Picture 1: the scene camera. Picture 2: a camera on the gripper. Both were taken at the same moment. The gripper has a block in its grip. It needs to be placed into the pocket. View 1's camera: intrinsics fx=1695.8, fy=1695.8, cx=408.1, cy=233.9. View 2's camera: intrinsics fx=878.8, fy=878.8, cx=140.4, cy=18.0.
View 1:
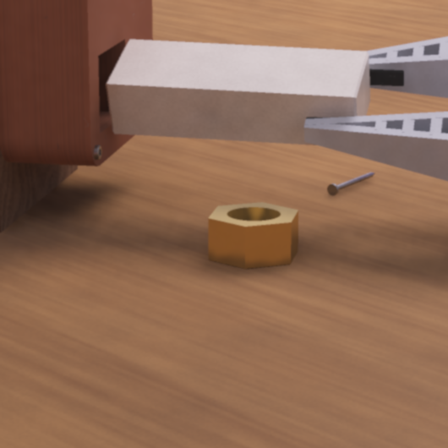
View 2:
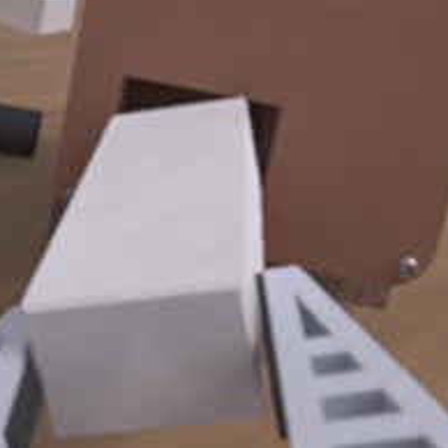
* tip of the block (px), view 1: (119, 85)
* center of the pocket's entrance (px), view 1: (112, 85)
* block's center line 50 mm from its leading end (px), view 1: (268, 93)
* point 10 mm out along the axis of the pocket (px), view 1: (142, 86)
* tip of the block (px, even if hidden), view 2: (186, 148)
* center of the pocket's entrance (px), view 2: (191, 145)
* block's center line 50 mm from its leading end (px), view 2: (166, 252)
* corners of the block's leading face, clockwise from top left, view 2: (117, 118), (241, 100), (254, 178), (132, 194)
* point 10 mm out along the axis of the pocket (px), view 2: (190, 161)
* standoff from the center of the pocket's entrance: 2.7 mm
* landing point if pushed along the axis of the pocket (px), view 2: (186, 144)
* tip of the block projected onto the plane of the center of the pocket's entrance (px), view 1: (112, 85)
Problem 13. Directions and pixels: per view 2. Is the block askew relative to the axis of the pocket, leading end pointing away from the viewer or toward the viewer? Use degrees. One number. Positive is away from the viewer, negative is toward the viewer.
0
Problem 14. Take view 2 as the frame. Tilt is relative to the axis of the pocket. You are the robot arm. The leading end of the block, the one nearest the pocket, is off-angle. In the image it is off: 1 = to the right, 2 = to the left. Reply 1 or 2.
1
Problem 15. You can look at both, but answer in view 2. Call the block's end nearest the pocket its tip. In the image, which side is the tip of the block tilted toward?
Right
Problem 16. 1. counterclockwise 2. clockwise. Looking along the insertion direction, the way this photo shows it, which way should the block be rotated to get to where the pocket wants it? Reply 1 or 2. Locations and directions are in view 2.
2
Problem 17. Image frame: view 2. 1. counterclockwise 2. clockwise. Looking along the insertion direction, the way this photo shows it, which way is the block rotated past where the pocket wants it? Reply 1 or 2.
1
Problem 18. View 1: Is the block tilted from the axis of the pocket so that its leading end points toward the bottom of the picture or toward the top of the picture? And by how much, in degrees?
up, 1°
